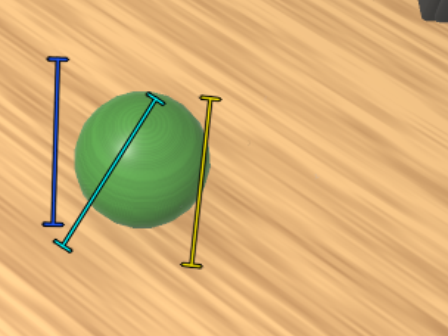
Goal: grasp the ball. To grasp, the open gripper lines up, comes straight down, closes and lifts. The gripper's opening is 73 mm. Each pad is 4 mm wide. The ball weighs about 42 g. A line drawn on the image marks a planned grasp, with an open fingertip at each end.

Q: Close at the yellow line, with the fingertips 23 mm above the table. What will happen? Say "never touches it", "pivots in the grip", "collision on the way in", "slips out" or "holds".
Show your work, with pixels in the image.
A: Open fingertips: (191, 265) and (210, 98)
Way in: clear.
The fingers overlap it by 17 mm from their tips.
They meet a corner or a slope.
That's too steep for friction to hold.
Answer: slips out
